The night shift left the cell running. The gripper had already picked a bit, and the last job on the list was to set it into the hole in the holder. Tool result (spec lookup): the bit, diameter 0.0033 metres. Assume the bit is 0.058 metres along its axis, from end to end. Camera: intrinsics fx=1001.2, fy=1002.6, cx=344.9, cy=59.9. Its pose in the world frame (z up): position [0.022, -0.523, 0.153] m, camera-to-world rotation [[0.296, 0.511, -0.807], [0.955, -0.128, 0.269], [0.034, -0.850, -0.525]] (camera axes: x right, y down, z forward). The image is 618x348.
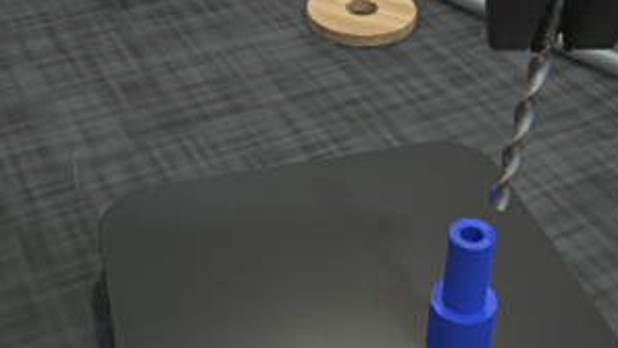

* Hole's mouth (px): [472, 233]
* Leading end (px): [496, 205]
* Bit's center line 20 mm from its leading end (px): [527, 104]
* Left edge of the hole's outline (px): [460, 231]
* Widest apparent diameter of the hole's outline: 24 px
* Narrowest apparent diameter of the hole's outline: 15 px
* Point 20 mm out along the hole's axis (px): [484, 138]
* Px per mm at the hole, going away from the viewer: 3.9
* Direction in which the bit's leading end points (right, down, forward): [-0.18, 0.88, 0.45]
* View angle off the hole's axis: 49°
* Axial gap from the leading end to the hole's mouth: 4.2 mm
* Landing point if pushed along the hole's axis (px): [493, 223]
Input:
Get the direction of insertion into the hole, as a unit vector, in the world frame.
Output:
[0.00, 0.00, -1.00]
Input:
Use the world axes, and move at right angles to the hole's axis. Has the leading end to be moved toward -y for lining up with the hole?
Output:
Yes
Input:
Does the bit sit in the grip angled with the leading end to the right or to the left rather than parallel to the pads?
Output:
Left
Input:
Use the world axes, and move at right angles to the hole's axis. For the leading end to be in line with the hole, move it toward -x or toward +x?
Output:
+x
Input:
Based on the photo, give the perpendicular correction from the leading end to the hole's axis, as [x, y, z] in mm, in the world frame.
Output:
[1.3, -4.6, 0.0]
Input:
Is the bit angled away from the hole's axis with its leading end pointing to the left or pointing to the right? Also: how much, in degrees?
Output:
7° left
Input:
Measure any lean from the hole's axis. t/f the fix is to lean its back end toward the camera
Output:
true
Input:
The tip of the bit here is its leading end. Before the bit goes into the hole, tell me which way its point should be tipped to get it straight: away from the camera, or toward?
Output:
Away
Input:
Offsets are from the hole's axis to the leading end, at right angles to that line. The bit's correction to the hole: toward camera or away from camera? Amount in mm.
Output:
Toward camera, 3.4 mm.
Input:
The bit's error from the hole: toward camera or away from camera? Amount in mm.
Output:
Away from camera, 3.4 mm.
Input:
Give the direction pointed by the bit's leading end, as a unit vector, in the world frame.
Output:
[0.03, -0.16, -0.99]
